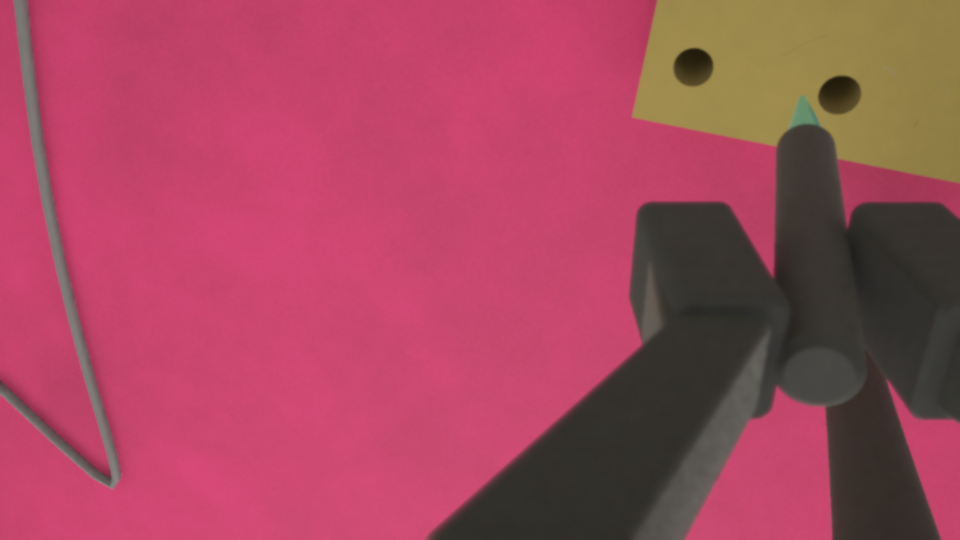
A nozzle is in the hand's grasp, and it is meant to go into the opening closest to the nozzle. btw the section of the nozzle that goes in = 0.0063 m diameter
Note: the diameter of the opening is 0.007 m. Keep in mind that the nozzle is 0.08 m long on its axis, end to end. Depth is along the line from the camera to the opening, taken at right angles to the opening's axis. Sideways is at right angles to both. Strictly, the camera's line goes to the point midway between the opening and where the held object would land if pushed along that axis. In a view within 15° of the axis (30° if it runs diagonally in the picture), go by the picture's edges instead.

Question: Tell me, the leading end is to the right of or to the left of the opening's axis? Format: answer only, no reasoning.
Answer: left

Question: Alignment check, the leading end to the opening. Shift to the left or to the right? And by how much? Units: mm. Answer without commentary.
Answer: right, 6 mm

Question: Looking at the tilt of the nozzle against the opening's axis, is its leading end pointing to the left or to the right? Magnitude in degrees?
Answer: right, 2°

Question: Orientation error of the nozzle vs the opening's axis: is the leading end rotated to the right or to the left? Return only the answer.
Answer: right

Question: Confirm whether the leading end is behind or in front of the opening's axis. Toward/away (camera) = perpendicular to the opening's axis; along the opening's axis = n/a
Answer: in front

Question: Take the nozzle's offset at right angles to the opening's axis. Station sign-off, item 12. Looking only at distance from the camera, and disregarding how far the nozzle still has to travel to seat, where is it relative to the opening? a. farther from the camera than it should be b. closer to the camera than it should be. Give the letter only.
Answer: b

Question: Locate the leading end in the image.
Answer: (802, 99)

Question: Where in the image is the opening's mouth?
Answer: (839, 95)

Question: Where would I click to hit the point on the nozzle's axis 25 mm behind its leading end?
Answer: (805, 153)

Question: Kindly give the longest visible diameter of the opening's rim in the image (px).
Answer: 44 px

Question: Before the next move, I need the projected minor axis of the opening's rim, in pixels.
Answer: 38 px

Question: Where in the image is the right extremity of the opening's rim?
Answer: (860, 88)

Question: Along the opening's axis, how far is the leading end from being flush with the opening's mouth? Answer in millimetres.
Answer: 10 mm

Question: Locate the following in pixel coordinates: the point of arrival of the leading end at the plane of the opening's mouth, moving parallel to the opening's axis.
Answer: (799, 82)
